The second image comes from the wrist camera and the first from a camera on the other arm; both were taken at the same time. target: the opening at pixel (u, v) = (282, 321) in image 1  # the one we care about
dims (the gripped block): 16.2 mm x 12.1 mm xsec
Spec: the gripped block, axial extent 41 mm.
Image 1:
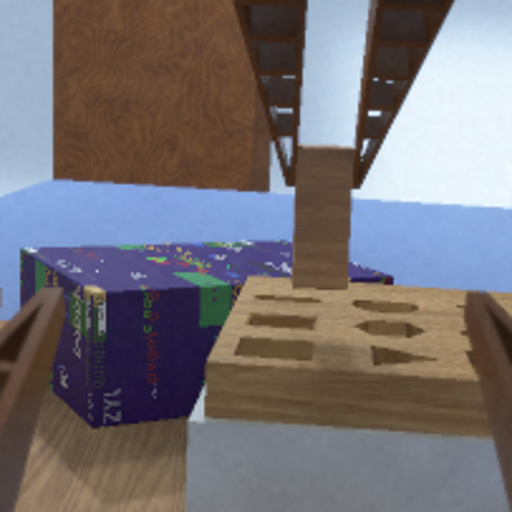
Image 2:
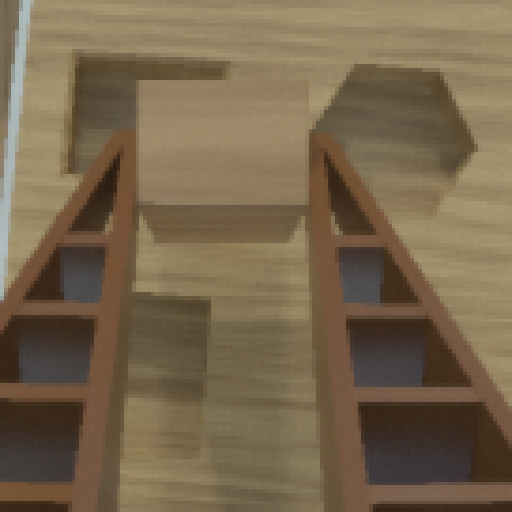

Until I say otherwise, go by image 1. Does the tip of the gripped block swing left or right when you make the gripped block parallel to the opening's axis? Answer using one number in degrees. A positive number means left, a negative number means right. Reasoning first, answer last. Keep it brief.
Tip at x=318, y=285
30 mm back along its center line: x=323, y=184
If it were straight, that would be at x=325, y=184
The difference has a component of 2.3 px left
At about 3.43 px/mm, that's 2.3 / 3.43 = 0.7 mm
Its rear end leans asin(0.7 / 30) = 1° that way, so its tip points right
So: 1
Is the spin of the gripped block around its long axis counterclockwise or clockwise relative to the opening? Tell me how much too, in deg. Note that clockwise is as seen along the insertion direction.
counterclockwise, 4°
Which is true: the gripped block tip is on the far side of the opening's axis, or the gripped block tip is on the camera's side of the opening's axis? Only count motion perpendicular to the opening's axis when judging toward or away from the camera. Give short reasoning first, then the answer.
Tip at x=318, y=285, opening at x=282, y=321
Gap along the axis ≈ 14.2 mm
Pushed straight in, it lands at x=315, y=331
Its miss has a component of 8.4 px towards the camera
Scale that way ≈ 0.76 px/mm
Offset = 8.4 / 0.76 = 11.1 mm
So: camera's side
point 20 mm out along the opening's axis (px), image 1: x=285, y=258
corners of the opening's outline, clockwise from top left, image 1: x=252, y=313, x=315, y=317, x=313, y=329, x=247, y=324
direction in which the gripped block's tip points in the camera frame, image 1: [-0.03, 0.97, 0.25]
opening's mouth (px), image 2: x=145, y=120
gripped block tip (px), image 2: x=222, y=193
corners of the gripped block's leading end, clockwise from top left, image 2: x=157, y=144, x=288, y=145, x=287, y=243, x=156, y=242
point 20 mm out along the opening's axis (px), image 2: x=140, y=91
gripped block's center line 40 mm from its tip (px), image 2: x=222, y=143
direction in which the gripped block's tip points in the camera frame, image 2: [-0.03, 0.11, 0.99]
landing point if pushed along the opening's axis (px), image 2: x=219, y=206
